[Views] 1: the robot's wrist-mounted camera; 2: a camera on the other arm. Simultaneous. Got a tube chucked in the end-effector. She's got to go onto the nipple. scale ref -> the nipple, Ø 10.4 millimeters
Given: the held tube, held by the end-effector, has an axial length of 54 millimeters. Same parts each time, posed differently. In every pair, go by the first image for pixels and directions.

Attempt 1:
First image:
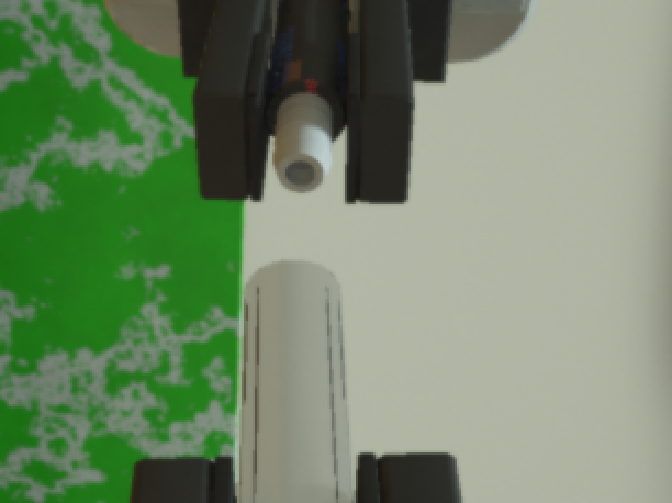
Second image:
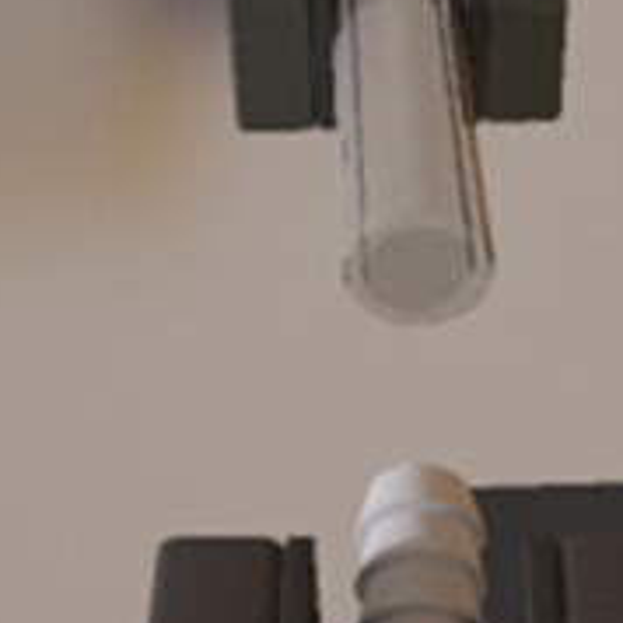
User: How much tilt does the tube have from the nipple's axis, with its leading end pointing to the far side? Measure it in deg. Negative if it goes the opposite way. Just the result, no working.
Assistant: -5.9
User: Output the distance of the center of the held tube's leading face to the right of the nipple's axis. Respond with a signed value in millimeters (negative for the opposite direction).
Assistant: 0
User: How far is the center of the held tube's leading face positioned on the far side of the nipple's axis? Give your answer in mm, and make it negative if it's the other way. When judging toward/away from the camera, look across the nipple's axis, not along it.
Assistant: 3
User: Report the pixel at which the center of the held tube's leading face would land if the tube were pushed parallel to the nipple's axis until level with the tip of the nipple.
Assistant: (300, 187)
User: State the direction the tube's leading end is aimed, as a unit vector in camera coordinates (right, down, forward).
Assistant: [-0.02, -0.69, 0.73]

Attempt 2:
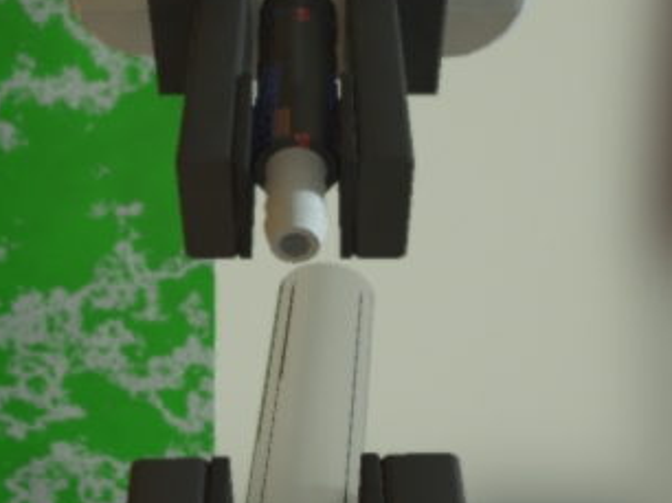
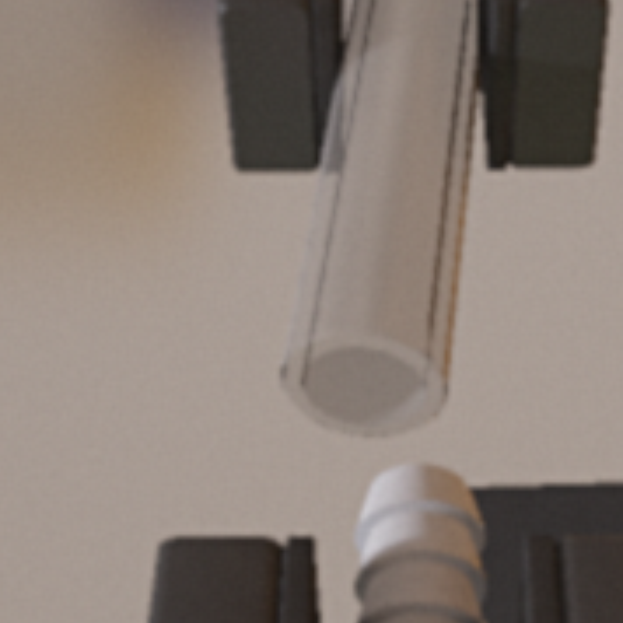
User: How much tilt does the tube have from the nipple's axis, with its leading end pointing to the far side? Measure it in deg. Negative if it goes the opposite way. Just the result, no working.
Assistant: 0.7
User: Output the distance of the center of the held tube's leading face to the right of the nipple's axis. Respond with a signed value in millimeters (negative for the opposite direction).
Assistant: 5
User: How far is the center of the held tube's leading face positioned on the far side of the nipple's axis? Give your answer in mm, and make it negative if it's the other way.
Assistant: 0
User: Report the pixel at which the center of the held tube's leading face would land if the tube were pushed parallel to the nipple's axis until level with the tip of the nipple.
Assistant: (325, 244)
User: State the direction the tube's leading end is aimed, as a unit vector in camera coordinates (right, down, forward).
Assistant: [0.09, -0.67, 0.73]

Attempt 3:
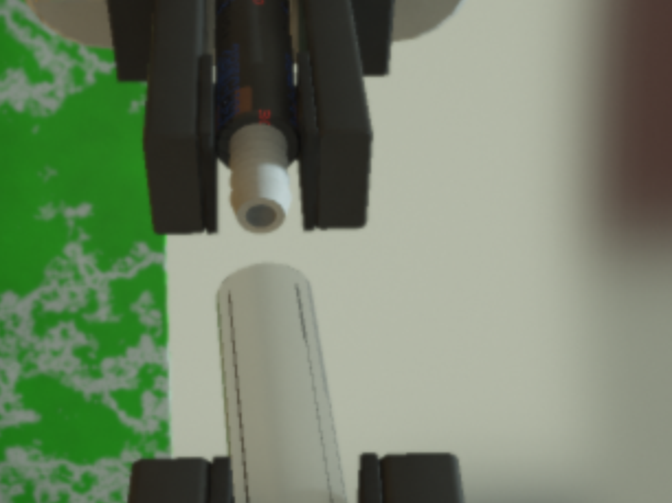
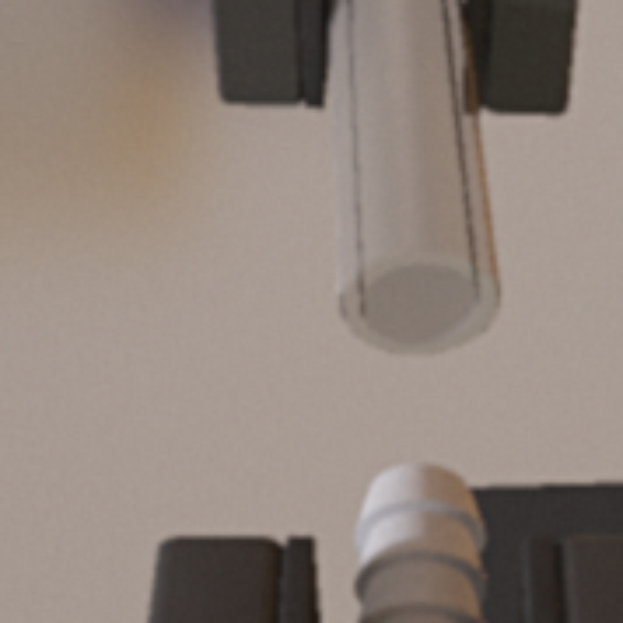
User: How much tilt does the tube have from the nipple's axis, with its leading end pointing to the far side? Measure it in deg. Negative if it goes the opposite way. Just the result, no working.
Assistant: 0.4
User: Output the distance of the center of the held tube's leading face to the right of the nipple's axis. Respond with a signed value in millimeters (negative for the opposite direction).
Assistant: 0
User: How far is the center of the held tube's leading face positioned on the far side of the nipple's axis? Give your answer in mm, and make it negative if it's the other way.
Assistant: -1
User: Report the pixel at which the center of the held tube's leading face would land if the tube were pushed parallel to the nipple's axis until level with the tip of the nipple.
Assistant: (260, 209)
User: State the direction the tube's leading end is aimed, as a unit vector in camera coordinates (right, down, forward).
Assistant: [-0.12, -0.67, 0.73]
